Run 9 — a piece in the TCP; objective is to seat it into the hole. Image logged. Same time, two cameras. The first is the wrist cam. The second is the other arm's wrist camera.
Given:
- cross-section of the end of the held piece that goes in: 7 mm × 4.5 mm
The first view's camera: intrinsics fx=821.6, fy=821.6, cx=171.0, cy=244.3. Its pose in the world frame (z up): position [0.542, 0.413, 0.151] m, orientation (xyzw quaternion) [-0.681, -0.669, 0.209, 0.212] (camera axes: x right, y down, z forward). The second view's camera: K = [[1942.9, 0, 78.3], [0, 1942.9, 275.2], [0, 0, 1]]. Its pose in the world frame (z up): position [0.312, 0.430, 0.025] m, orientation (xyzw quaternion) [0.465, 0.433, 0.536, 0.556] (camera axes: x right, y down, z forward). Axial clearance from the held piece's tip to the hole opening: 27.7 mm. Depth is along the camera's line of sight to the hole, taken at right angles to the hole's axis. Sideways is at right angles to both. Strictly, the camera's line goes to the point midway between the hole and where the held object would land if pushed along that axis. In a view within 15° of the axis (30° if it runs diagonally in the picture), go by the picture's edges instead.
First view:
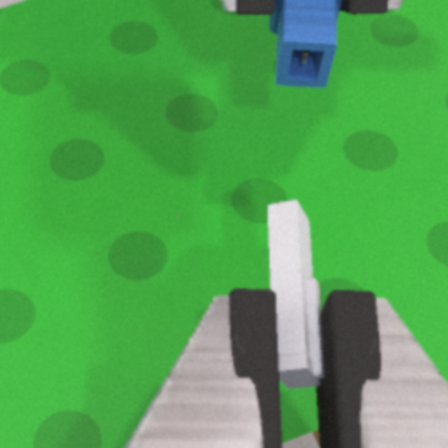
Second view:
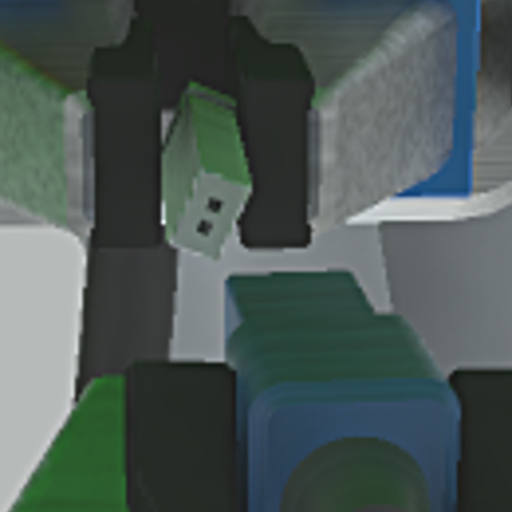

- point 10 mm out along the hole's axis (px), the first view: (304, 114)
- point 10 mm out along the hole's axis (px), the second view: (267, 301)
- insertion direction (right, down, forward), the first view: [0.08, -0.89, 0.45]
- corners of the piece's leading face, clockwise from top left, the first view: (267, 204), (296, 198), (308, 219), (280, 224)
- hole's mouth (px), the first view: (305, 65)

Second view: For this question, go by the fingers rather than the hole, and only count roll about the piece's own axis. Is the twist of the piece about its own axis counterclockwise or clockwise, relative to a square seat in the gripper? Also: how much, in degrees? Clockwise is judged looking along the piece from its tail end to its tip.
23 degrees counterclockwise

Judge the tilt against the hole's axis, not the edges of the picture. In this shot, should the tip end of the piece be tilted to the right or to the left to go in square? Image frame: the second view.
It should be tilted to the right.

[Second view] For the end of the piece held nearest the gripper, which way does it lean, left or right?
right
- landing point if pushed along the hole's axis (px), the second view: (257, 337)

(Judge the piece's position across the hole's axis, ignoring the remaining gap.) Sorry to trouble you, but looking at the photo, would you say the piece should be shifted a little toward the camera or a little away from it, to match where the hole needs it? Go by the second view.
away
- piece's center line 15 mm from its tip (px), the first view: (293, 302)
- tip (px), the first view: (288, 211)
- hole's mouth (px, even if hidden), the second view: (288, 351)

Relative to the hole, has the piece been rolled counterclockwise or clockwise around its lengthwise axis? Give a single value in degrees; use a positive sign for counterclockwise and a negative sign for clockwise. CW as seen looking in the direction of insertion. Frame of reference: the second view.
23
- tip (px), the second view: (209, 216)
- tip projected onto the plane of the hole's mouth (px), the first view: (291, 68)
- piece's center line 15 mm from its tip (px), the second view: (200, 165)
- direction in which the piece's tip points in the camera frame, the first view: [0.02, -0.89, 0.45]
